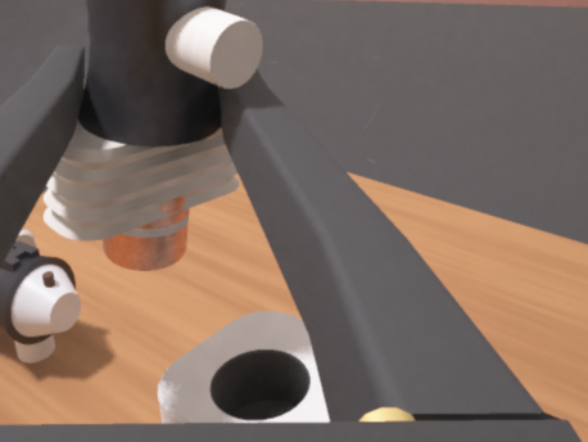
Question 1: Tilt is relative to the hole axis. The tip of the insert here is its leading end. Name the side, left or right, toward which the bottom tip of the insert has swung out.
left
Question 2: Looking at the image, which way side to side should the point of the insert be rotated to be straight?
Right
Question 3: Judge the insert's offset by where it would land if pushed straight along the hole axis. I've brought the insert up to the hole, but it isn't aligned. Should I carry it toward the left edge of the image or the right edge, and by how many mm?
The right edge, 17 mm
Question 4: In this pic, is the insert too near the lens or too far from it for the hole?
Too far
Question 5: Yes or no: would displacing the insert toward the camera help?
Yes
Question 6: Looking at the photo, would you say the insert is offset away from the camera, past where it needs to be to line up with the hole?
Yes
